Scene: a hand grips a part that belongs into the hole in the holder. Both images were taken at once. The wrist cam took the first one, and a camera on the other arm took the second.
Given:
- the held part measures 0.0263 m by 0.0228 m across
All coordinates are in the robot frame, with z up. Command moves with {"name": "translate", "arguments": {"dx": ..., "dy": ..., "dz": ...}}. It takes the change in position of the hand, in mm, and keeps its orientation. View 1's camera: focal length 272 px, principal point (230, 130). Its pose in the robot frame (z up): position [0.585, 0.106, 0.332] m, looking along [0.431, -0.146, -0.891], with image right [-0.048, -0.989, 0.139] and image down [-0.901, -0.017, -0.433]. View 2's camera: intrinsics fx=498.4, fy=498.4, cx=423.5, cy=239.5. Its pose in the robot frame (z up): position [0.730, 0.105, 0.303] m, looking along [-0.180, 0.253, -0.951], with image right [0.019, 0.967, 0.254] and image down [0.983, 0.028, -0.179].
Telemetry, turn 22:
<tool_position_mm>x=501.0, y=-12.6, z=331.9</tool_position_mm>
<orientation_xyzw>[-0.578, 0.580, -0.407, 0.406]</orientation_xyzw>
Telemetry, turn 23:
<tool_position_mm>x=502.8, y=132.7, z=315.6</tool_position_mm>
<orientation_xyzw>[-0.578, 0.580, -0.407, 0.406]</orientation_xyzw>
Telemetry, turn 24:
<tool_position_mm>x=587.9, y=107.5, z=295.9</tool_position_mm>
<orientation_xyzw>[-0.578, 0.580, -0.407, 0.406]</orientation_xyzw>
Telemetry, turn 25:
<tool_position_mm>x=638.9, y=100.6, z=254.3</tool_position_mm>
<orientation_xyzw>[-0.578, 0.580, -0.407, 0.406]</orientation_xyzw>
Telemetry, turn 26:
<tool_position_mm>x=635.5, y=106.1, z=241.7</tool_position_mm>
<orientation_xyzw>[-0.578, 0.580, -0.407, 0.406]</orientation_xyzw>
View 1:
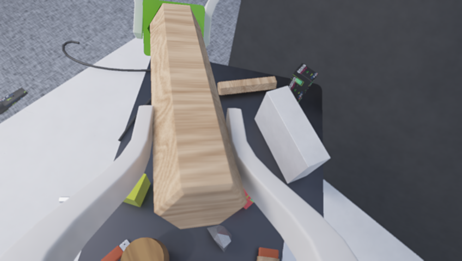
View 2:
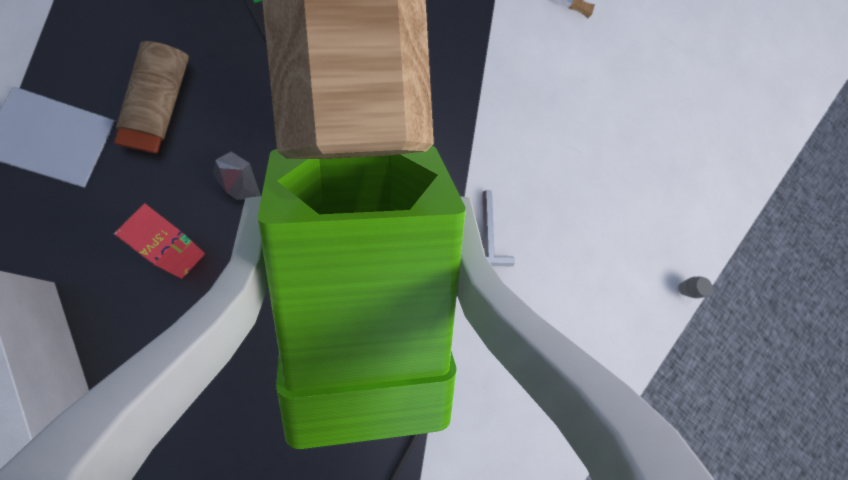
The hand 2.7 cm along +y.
{"name": "translate", "arguments": {"dx": 0.0, "dy": 27.0, "dz": 0.0}}
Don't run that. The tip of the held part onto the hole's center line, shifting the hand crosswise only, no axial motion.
{"name": "translate", "arguments": {"dx": -2.2, "dy": 0.4, "dz": -2.3}}
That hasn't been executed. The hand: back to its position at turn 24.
{"name": "translate", "arguments": {"dx": -47.6, "dy": 1.4, "dz": 54.2}}
